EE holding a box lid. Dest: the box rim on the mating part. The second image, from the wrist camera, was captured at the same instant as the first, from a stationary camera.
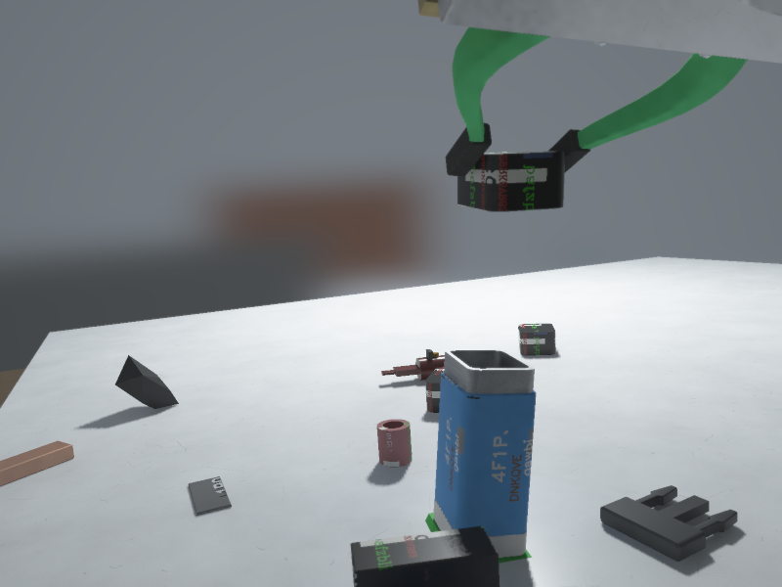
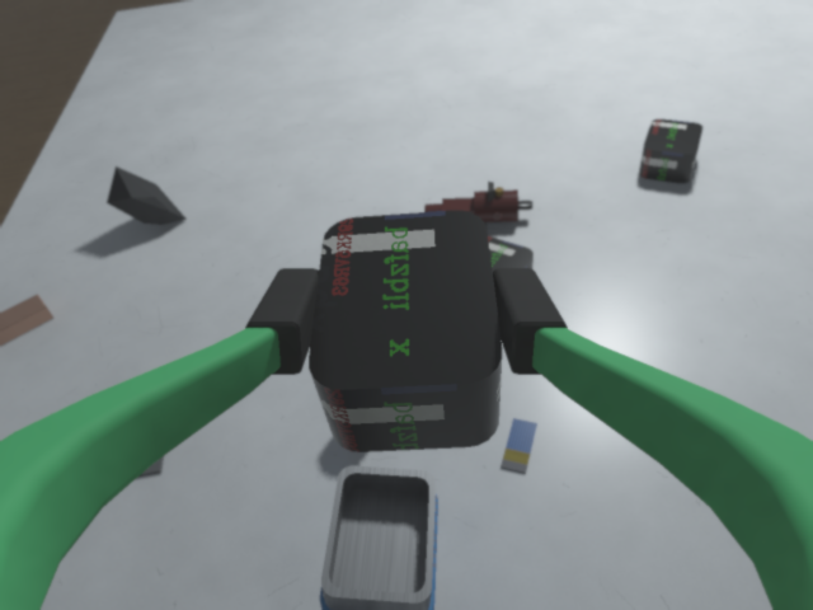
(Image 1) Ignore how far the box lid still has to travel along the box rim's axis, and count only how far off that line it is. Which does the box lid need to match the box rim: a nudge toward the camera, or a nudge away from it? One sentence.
It needs a nudge toward the camera.
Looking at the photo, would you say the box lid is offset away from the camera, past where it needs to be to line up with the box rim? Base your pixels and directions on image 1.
Yes
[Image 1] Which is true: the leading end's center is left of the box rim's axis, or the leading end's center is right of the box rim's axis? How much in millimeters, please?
Right, 4.6 mm
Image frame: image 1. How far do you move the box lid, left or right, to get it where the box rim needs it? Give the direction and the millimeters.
4.6 mm left
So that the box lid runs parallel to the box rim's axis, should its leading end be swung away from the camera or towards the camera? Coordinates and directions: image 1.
Towards
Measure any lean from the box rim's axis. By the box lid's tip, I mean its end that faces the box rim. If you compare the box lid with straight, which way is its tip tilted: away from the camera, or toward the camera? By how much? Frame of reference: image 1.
Away from the camera, 7 degrees
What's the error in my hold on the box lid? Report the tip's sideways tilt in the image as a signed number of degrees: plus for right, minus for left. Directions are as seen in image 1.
3°
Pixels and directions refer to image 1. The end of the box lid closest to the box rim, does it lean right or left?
It leans right.
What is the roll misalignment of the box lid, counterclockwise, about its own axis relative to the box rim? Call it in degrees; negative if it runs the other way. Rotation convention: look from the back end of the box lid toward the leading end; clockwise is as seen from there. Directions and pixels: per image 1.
4
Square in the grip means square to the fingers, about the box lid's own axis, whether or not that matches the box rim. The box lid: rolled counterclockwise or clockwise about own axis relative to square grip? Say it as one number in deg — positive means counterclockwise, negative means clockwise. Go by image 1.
0
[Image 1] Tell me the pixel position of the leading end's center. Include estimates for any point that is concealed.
(508, 205)
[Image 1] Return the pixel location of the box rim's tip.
(487, 358)
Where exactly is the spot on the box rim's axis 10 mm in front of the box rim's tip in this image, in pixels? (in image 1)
(489, 335)
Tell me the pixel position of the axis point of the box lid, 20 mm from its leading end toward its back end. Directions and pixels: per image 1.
(508, 157)
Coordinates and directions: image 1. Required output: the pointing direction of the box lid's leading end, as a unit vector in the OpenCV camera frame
[0.03, 0.97, 0.24]
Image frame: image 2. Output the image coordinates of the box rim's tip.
(381, 528)
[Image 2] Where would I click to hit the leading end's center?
(413, 359)
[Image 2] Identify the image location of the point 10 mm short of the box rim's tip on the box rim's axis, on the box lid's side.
(381, 510)
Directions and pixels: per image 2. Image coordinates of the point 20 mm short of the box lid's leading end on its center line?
(405, 296)
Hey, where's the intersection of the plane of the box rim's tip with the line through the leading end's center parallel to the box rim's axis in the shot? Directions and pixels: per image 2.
(408, 511)
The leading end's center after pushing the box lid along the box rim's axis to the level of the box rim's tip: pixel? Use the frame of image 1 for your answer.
(498, 355)
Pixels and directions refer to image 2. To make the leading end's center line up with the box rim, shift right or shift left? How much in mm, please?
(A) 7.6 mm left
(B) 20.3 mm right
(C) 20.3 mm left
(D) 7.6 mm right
A
